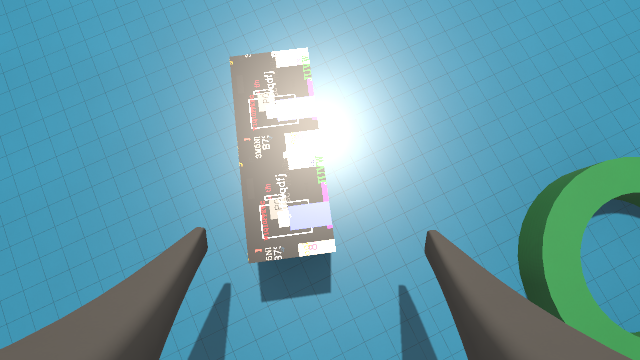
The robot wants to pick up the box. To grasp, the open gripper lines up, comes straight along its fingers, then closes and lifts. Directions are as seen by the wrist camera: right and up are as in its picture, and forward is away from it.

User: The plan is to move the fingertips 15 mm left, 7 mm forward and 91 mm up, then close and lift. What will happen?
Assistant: The fingers miss it, and close on air.
